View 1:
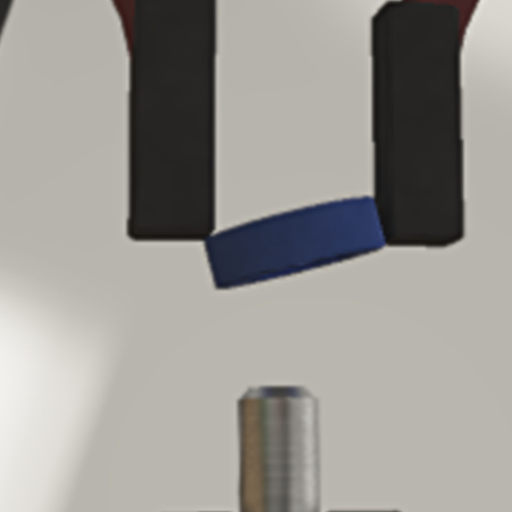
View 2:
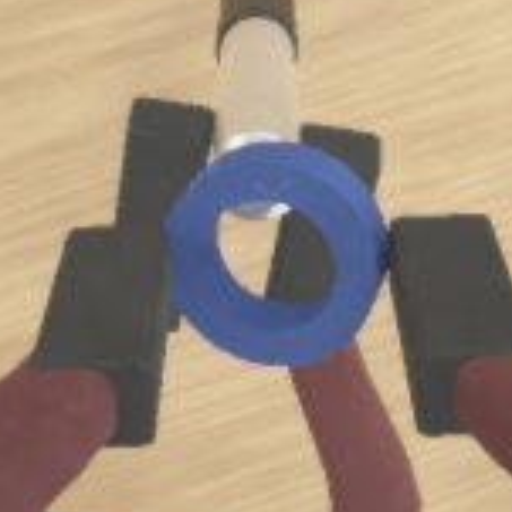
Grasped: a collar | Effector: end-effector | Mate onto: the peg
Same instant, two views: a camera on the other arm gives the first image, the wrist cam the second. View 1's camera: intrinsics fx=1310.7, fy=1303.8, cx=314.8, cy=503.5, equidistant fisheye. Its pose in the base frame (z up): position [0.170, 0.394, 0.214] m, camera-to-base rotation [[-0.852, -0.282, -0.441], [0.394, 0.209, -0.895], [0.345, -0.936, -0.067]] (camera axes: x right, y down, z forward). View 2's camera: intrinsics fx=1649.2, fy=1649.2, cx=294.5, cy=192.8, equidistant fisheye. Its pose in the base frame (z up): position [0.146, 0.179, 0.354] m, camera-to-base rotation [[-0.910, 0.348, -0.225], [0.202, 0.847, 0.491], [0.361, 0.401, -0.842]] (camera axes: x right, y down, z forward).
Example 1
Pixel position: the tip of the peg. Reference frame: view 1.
(278, 387)
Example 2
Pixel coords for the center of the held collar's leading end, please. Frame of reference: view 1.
(300, 268)
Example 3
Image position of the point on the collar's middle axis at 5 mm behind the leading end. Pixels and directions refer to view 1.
(289, 226)
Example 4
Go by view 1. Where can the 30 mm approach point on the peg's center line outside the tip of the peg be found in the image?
(275, 130)
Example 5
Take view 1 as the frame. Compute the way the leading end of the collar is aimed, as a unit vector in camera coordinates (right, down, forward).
[0.25, 0.96, 0.13]
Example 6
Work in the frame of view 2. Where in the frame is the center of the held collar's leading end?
(283, 241)
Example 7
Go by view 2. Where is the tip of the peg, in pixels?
(256, 181)
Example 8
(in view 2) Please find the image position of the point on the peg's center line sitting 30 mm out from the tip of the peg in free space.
(255, 296)
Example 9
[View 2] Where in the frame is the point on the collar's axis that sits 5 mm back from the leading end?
(270, 263)
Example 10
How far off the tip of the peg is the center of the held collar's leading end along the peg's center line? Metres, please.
0.0135 m
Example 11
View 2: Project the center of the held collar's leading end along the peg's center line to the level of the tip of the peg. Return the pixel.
(281, 194)
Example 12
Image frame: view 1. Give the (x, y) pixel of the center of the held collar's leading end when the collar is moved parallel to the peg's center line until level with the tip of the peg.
(302, 387)
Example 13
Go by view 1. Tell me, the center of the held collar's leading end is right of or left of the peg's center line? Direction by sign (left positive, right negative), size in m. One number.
-0.0027
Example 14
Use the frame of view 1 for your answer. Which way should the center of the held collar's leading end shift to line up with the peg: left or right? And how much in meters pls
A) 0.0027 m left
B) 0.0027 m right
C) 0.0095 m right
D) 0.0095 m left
A
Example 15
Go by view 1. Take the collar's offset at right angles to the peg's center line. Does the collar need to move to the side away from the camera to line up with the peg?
Yes
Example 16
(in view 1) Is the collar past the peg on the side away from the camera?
No
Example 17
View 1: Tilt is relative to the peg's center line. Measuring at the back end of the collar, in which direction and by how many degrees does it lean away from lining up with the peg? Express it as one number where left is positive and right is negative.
+13.7°
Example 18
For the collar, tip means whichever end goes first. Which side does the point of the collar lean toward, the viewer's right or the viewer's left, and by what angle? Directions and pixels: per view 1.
The viewer's right, 13.7°
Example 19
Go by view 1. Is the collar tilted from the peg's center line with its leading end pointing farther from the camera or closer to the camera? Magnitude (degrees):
farther, 5.5°
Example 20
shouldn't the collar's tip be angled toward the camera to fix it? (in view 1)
yes
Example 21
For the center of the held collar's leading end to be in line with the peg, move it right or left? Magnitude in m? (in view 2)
left, 0.0025 m
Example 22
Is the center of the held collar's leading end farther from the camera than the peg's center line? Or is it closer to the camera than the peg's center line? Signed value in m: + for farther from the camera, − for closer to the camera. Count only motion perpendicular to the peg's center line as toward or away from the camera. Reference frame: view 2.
0.0014
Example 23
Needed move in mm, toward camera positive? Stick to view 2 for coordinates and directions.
1.4 mm
